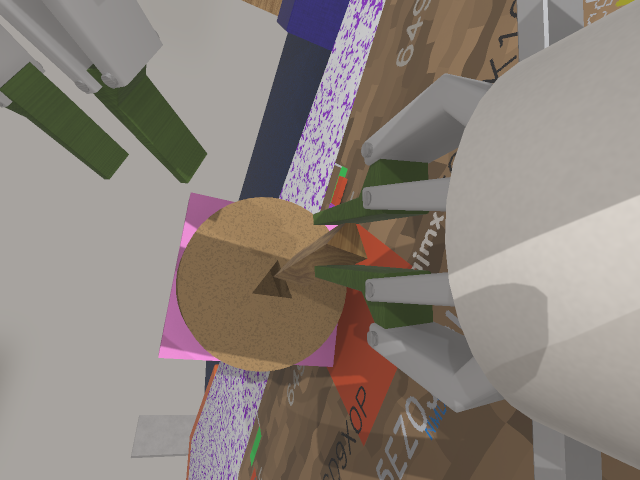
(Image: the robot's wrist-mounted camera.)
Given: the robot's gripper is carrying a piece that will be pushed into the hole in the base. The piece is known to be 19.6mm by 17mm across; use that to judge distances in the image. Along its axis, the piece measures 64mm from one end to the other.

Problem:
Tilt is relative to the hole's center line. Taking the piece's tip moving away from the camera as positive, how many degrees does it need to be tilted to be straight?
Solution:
4.5°

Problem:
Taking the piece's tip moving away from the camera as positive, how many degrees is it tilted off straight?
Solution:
-4.5°

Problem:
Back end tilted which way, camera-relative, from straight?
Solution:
Away from the camera.

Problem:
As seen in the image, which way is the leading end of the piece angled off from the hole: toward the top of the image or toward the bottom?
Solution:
bottom

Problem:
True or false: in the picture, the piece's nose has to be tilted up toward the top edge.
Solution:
True

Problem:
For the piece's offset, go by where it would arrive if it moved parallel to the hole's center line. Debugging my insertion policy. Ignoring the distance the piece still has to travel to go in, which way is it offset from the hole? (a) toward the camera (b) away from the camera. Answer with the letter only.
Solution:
b

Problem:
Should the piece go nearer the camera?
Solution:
Yes

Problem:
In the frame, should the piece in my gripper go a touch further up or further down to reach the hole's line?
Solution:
down

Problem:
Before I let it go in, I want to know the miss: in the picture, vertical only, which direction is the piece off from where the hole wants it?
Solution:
Up

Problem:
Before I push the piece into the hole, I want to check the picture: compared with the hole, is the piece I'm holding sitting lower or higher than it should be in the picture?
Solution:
higher

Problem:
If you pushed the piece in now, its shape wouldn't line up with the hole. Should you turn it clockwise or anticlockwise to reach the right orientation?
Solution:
Turn it anticlockwise.
